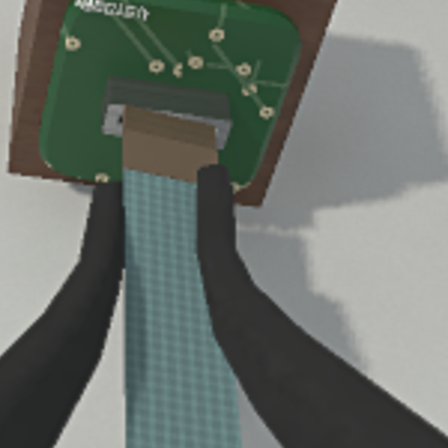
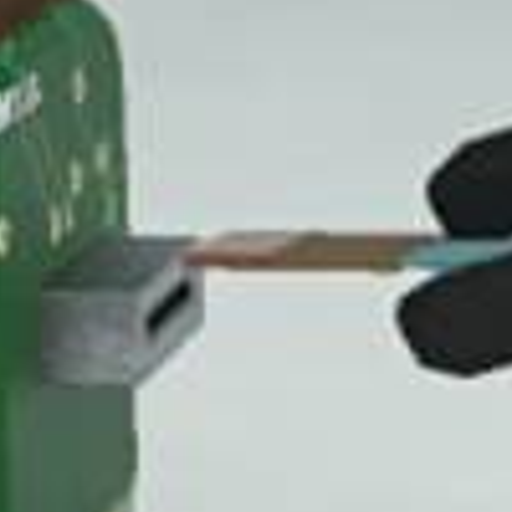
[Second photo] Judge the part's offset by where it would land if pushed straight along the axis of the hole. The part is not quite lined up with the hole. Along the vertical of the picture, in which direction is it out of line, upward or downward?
Upward
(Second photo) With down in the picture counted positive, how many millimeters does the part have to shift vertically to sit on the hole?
3 mm
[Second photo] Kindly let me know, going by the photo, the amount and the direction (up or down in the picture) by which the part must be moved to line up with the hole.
Down, 3 mm
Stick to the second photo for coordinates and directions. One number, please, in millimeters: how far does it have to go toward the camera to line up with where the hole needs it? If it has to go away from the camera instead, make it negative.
-1 mm
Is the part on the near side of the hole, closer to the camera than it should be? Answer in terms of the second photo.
Yes
